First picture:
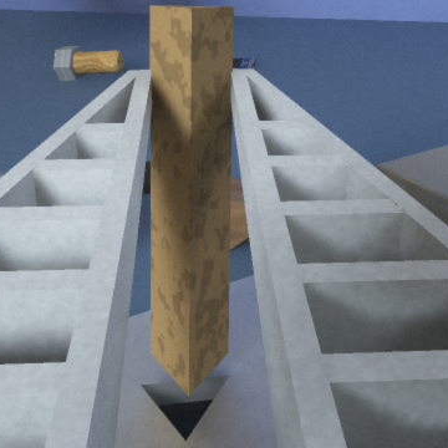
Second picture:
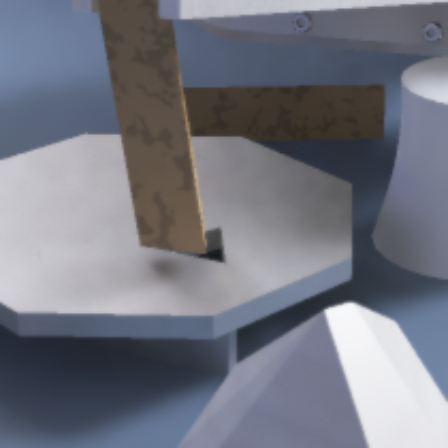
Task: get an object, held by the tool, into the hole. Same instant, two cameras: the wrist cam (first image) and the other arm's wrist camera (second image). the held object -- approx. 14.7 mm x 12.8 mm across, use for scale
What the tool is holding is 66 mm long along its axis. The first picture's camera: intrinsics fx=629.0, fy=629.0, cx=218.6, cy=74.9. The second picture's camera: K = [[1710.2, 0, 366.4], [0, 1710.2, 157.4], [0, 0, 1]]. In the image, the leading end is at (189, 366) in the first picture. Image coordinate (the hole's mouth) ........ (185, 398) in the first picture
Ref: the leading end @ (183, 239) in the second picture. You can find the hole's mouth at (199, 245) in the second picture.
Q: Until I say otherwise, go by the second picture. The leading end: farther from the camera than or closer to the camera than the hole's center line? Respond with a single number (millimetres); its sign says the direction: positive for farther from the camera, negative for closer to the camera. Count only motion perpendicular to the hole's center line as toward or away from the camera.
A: -3.5

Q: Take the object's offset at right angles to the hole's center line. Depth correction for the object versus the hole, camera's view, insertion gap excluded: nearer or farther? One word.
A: farther

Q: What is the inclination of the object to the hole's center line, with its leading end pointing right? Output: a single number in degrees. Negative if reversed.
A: 7.3

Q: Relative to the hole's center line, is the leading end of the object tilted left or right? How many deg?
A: 7.3 deg right

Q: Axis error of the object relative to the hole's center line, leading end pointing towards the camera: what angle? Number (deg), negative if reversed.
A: -1.6

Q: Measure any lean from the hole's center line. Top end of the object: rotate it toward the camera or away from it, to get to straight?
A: Away

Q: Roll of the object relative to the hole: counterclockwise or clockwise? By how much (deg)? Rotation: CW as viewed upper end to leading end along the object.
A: 1.0 deg clockwise

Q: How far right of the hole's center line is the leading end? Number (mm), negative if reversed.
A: -3.0

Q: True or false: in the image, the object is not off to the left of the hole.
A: False

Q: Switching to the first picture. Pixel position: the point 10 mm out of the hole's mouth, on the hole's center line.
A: (180, 349)

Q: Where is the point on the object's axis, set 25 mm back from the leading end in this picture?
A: (190, 236)

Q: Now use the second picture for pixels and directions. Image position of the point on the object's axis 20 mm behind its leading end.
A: (168, 147)

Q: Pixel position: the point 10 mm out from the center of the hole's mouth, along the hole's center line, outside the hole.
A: (198, 199)

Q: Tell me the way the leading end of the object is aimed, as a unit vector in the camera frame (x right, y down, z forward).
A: [0.10, 0.90, 0.43]

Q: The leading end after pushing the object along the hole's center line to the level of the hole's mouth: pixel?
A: (183, 253)

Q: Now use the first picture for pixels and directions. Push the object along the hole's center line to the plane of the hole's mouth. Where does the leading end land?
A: (190, 380)

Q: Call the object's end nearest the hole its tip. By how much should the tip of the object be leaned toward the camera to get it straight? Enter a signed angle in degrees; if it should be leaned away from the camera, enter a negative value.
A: -4.5°

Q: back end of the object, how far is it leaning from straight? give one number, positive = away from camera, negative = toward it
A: +4.5°

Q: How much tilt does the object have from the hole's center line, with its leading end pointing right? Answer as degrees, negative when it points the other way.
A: -6.0

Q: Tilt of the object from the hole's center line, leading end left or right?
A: left
